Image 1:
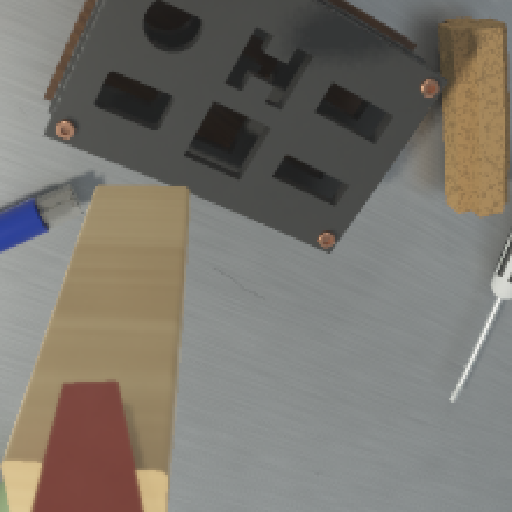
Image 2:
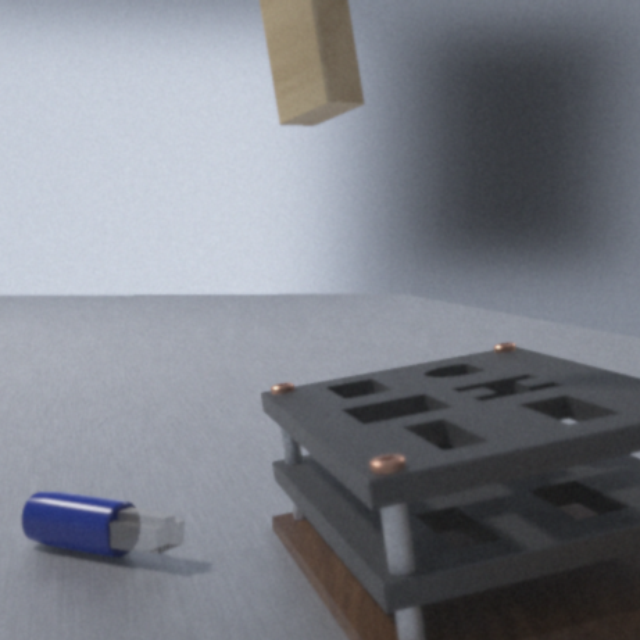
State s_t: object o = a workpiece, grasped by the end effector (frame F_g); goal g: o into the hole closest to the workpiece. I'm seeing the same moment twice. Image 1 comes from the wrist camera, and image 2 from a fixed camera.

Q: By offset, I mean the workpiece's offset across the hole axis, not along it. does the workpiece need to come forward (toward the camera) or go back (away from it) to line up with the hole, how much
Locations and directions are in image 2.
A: forward, 1 mm
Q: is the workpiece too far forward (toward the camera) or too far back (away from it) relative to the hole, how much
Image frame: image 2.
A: too far back, 1 mm
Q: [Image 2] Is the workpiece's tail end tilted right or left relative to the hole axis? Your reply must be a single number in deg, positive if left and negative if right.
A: 1
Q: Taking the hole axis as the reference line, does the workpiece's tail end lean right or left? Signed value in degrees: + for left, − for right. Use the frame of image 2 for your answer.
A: 1
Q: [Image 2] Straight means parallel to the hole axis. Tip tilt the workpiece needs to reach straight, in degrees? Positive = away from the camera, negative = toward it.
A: +9°
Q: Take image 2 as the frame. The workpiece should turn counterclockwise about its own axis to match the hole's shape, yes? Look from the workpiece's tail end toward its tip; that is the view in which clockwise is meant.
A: No
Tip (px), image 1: (142, 209)
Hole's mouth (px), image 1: (134, 101)
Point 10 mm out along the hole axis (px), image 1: (135, 113)
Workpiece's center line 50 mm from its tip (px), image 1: (117, 334)
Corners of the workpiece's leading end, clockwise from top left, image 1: (94, 184), (189, 186), (188, 234), (97, 231)
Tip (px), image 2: (321, 114)
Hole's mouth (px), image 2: (358, 388)
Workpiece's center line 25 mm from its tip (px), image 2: (305, 15)
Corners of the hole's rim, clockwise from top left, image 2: (324, 387), (371, 378), (395, 390), (345, 399)
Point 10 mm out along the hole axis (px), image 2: (353, 351)
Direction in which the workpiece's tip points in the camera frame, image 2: [0.16, 0.99, 0.06]
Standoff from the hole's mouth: 71 mm
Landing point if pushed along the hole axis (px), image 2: (360, 387)
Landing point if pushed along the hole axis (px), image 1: (132, 98)
